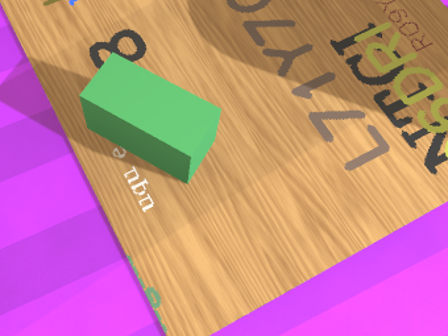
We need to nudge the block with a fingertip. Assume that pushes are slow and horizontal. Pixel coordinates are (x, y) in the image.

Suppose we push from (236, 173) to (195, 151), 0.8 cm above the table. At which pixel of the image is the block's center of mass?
(150, 119)

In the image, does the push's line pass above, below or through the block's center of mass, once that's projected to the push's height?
Through it

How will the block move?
It slides along with almost no turn.
